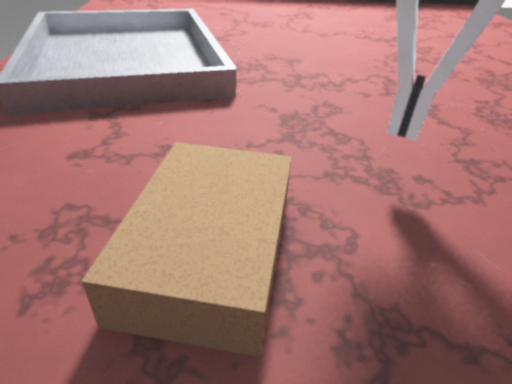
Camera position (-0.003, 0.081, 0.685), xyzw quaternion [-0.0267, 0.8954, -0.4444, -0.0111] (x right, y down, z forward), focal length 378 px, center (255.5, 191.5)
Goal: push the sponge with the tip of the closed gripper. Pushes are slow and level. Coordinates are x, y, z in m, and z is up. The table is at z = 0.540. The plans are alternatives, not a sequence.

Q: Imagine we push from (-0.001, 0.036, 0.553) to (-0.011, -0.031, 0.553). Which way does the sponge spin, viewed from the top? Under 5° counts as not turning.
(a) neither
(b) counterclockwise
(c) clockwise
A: b

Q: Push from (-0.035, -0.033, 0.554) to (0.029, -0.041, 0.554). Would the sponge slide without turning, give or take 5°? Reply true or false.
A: false

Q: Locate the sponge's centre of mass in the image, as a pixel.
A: (209, 228)
